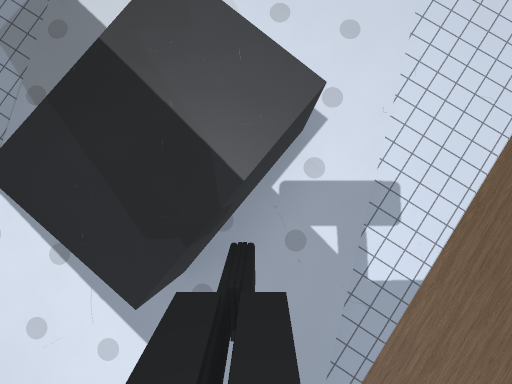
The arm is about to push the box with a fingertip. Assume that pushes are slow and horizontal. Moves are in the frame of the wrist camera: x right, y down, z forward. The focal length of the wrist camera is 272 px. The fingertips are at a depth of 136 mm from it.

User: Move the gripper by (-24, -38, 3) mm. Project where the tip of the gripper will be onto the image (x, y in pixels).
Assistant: (197, 187)

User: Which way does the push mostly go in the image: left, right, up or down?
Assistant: up

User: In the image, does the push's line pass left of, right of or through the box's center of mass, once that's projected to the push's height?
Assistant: Through it

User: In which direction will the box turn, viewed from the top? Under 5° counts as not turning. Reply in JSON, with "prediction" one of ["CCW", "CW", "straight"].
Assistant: {"prediction": "straight"}

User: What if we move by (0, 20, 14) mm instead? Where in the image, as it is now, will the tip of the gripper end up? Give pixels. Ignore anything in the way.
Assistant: (244, 291)

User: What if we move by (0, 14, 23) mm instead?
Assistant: (244, 277)
